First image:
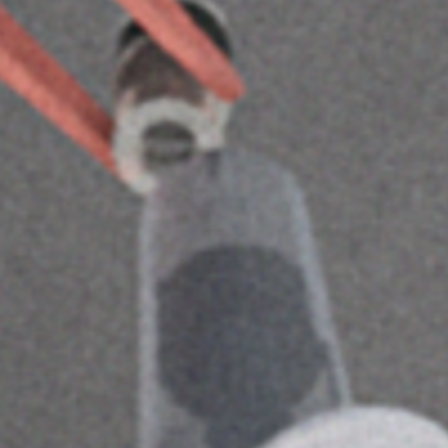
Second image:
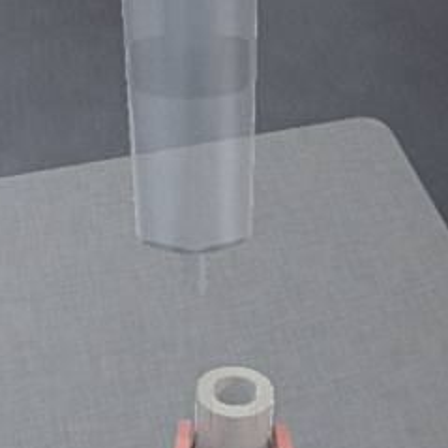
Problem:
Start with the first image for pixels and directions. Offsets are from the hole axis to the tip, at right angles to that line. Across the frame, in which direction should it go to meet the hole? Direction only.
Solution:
left
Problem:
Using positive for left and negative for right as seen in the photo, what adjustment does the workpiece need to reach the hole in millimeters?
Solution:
+7 mm
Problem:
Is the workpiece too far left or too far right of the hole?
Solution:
right
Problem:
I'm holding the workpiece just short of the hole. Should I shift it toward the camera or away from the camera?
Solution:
I should shift it away from the camera.
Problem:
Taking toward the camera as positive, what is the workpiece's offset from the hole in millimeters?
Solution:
4 mm
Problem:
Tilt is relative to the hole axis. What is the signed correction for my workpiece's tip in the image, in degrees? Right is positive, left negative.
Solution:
3°
